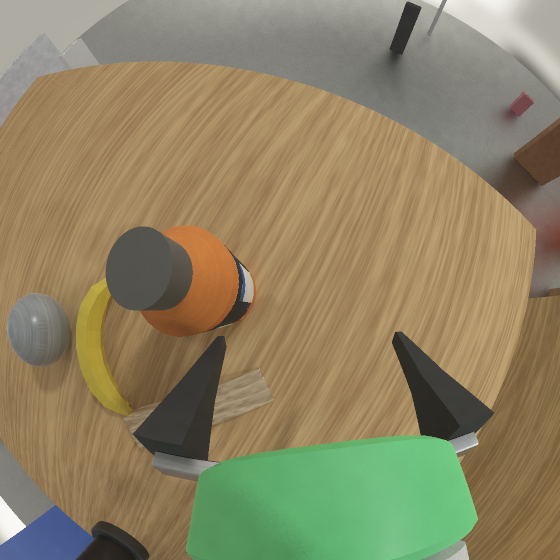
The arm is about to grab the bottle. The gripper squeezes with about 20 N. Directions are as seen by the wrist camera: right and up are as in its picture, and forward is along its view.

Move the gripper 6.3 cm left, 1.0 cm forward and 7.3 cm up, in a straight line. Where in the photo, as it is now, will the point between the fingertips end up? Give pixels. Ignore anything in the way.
(193, 199)

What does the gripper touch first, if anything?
The bottle

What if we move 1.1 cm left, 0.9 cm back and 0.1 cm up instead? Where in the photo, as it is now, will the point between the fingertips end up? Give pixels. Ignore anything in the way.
(290, 343)

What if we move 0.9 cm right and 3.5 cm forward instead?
(319, 327)
